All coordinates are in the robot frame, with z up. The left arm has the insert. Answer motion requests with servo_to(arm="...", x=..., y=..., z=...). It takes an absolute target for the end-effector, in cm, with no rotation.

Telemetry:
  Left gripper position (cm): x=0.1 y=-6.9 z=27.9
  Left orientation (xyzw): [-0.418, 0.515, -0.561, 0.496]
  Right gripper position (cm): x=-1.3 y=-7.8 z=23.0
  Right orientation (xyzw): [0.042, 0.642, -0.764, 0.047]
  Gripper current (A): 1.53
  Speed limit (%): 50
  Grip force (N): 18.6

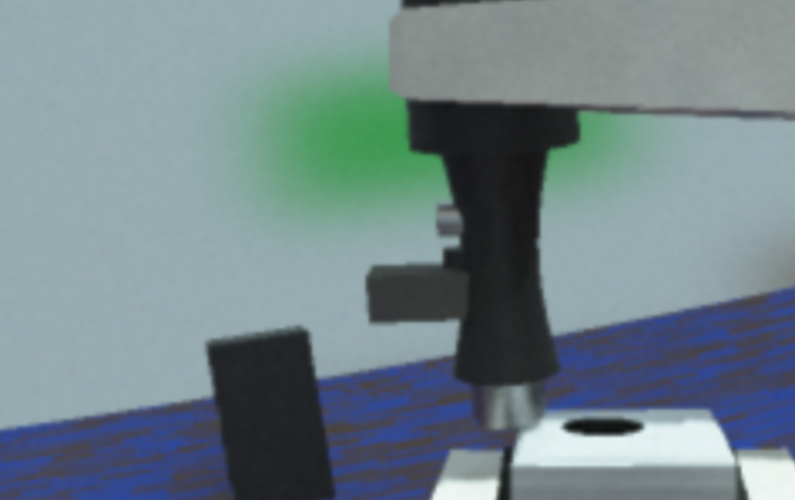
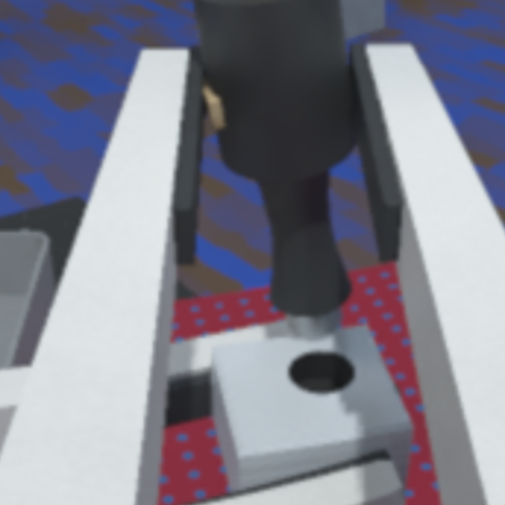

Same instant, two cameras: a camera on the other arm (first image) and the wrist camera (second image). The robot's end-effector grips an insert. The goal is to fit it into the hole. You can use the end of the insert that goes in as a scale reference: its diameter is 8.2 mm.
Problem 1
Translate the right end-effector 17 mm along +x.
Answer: servo_to(arm="right", x=0.4, y=-7.8, z=23.0)
